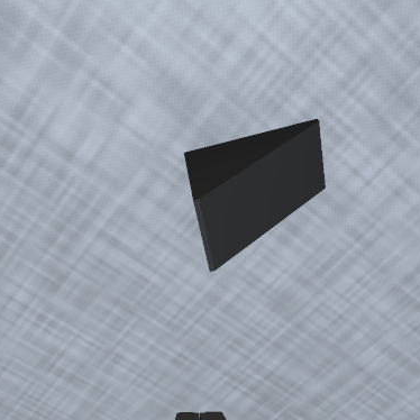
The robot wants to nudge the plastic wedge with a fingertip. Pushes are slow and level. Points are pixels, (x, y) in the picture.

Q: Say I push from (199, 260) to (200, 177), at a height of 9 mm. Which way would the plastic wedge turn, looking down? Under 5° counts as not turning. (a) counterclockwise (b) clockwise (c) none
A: b

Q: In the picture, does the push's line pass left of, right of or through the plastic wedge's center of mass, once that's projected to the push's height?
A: Left of it

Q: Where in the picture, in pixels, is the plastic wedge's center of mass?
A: (241, 189)
